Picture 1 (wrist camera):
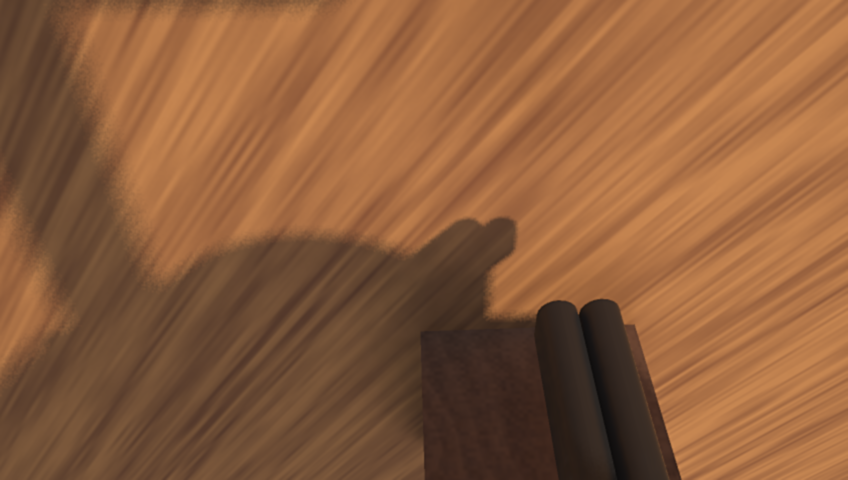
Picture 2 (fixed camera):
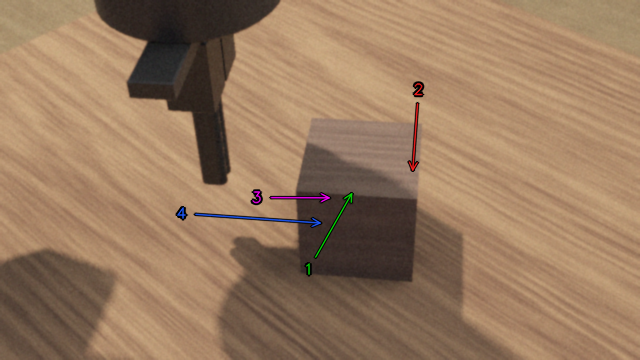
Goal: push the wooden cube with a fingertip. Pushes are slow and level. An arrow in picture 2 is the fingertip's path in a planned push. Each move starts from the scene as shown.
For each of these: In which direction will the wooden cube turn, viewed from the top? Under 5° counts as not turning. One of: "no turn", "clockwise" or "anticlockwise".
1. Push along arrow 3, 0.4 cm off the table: clockwise
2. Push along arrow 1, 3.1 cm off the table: no turn
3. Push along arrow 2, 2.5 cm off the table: clockwise
